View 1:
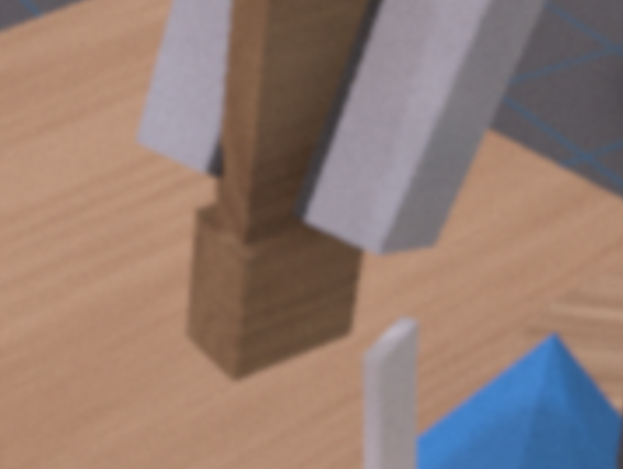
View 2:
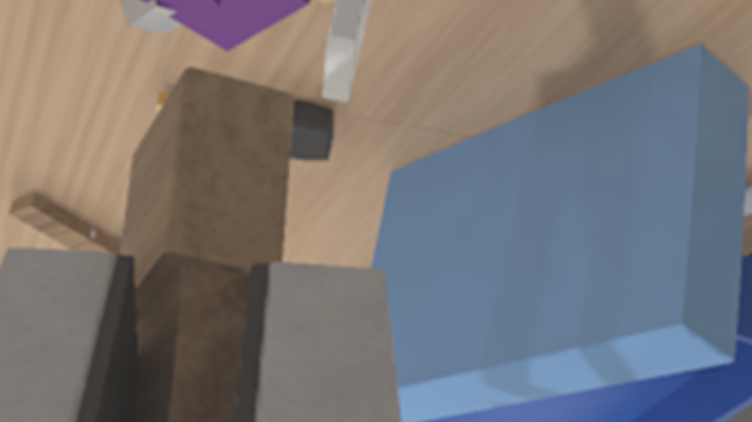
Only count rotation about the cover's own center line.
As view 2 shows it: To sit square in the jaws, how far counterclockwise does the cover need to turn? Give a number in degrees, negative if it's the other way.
21

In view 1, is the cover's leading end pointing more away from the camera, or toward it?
away
